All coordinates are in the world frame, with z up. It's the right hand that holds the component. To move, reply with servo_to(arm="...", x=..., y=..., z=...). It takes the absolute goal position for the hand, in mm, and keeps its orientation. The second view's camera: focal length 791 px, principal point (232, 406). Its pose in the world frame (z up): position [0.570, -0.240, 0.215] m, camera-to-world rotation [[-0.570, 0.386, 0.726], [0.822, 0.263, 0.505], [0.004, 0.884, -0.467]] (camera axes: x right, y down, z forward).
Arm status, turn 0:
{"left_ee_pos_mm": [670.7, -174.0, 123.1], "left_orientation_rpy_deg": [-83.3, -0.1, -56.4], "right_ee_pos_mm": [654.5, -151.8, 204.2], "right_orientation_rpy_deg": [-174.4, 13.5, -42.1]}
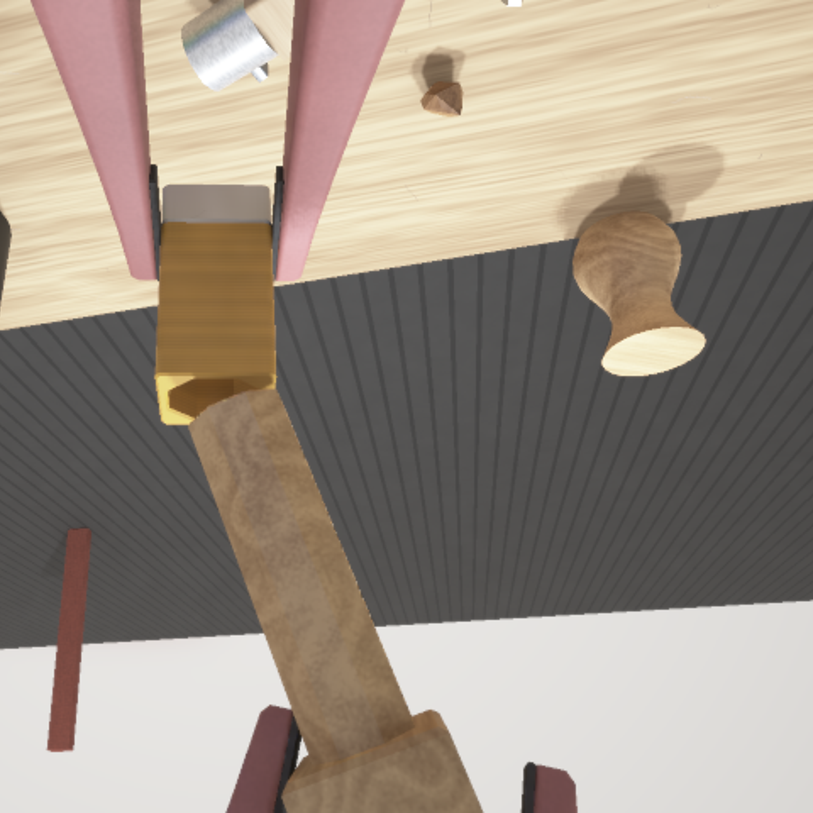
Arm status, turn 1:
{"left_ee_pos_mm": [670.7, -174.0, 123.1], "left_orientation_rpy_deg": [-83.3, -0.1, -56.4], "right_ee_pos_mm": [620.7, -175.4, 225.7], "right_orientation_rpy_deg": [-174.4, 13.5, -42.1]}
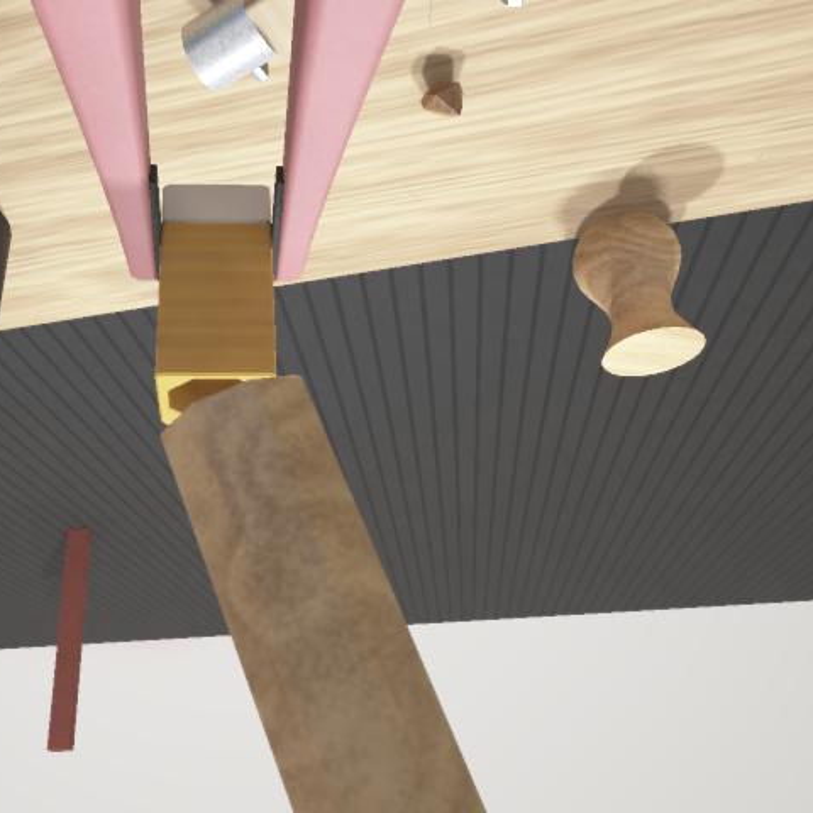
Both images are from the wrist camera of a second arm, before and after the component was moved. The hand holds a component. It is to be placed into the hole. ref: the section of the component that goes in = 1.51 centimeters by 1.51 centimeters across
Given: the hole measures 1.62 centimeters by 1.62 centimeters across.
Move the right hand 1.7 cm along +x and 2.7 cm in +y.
servo_to(arm="right", x=637.7, y=-148.4, z=225.7)
